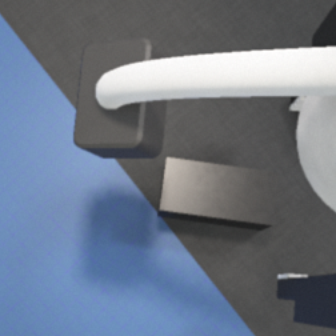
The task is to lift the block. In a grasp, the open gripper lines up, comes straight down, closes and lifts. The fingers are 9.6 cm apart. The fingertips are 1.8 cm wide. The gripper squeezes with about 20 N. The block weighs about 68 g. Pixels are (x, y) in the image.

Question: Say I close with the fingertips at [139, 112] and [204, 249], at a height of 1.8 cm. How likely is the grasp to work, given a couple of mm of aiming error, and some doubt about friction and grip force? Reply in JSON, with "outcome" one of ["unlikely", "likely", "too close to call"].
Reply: {"outcome": "too close to call"}
